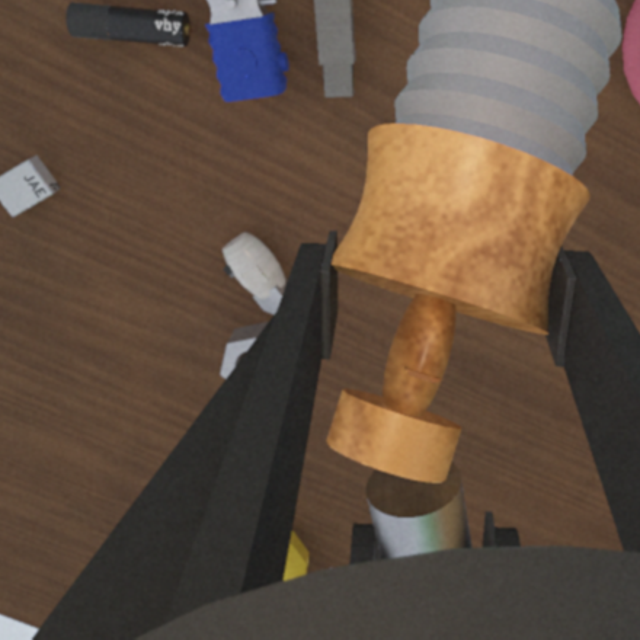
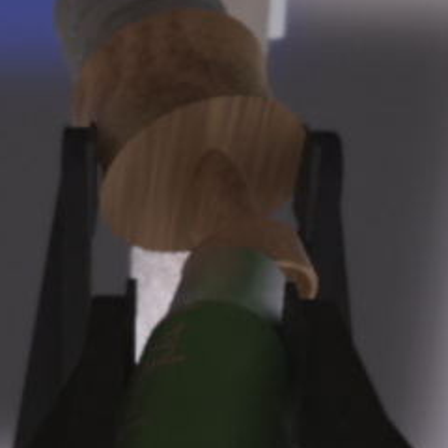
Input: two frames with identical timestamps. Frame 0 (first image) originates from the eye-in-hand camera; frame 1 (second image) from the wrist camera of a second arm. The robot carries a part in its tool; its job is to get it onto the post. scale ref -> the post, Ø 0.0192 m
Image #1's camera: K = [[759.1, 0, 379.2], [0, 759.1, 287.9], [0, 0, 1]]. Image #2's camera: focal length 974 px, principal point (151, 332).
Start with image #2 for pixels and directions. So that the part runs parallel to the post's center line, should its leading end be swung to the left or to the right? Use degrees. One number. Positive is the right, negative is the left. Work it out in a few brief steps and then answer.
Leading end at (257, 303)
50 mm back along its center line: (179, 118)
If it were straight, that would be at (276, 216)
The difference has a component of 112.0 px to the left
At about 4.56 px/mm, that's 112.0 / 4.56 = 24.6 mm
Its tail end leans asin(24.6 / 50) = 29° that way, so its leading end points to the right
Answer: -29
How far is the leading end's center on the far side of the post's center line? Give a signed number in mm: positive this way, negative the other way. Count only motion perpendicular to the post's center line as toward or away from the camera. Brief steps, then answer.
Image #2: leading end at (257, 303), post at (233, 297)
Image #1: leading end at (385, 460), post at (413, 483)
Let g be the gap along the axis, d the offset away from image #2's camera, and s the offset to the right in image #2
s ≈ 4.4 mm
In image #2 it looks 0.1 mm out along the axis: 0.4 g - 0.91 d + 0.03 s = 0.1
In image #1 it looks 5.0 mm out along the axis: 0.76 g - 0.65 d - 0.02 s = 5.0
Solving: g = 10.8 mm, d = 4.8 mm
Answer: 4.8
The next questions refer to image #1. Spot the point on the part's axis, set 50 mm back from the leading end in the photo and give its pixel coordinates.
(464, 207)
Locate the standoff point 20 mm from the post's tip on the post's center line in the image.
(397, 400)
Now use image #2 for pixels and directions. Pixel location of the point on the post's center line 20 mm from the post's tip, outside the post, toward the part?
(244, 256)
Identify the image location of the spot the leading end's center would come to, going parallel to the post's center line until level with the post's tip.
(252, 328)
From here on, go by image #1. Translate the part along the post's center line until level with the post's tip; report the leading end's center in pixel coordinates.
(394, 504)
